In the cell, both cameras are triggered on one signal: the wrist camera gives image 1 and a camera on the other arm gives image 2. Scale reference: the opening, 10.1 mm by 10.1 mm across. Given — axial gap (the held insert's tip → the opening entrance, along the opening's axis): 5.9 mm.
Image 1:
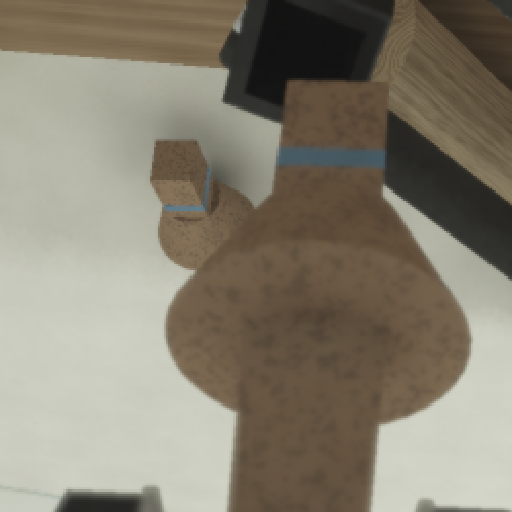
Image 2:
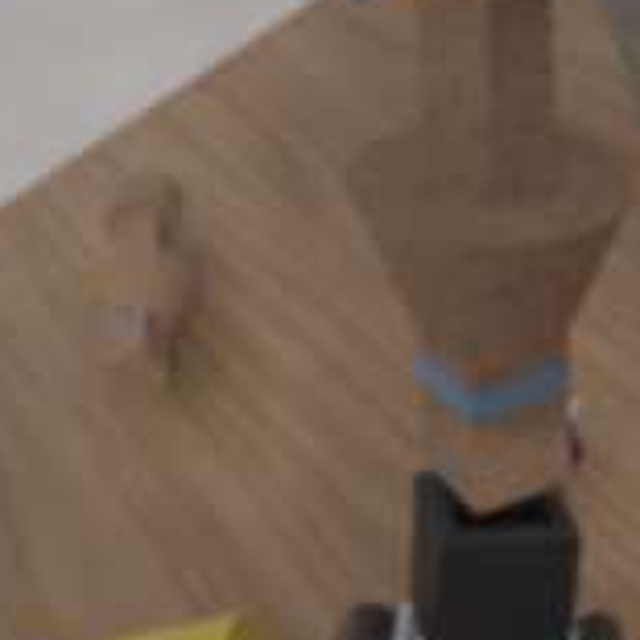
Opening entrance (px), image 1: [303, 64]
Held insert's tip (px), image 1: [337, 125]
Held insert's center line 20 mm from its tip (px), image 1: [324, 269]
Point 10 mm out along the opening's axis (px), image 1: [291, 116]
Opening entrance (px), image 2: [496, 500]
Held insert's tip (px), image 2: [496, 473]
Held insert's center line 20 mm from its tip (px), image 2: [490, 281]
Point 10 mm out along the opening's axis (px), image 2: [502, 410]
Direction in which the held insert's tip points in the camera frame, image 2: [0.05, 0.81, 0.59]
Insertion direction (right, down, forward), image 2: [-0.04, 0.85, 0.52]
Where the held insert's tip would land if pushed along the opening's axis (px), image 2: [492, 527]
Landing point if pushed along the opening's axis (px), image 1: [342, 94]
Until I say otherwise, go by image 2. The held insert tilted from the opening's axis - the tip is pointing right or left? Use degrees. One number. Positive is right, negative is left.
5
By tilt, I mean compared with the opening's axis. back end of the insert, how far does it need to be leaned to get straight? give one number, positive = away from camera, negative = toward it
+5°
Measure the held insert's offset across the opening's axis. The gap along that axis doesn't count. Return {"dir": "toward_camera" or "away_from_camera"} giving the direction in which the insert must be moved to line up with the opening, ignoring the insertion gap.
{"dir": "away_from_camera"}
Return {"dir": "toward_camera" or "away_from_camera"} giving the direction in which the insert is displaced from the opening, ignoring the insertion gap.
{"dir": "toward_camera"}
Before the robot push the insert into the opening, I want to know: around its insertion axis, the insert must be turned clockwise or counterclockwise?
Clockwise
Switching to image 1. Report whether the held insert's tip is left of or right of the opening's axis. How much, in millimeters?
5 mm right
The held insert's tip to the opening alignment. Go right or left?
Left
